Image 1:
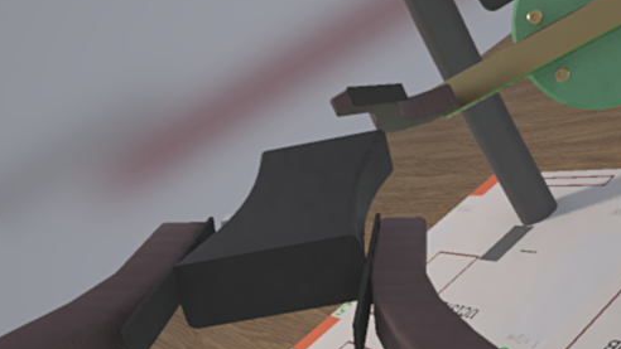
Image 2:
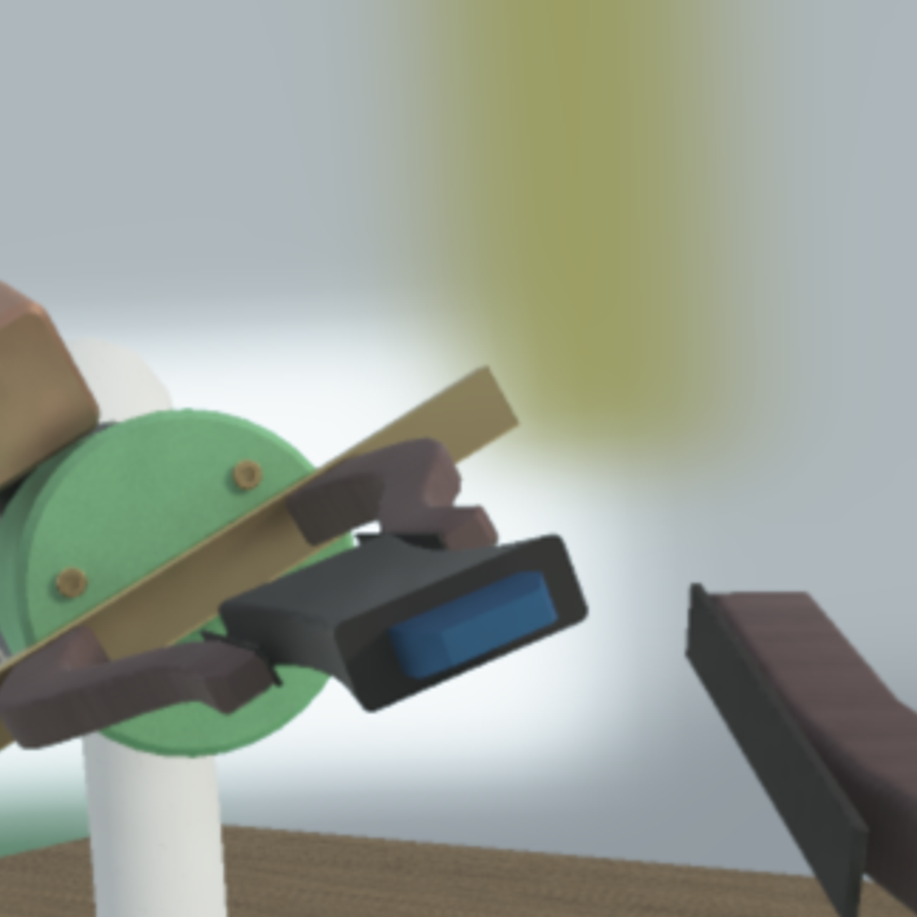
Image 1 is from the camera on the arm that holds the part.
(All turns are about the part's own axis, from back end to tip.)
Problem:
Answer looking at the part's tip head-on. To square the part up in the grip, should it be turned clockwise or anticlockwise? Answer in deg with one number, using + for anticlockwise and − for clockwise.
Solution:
10
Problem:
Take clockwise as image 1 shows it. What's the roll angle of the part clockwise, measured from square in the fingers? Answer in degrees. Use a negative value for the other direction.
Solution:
-10
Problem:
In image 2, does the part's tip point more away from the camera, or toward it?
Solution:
Toward
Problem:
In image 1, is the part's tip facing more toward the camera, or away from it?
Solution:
Away
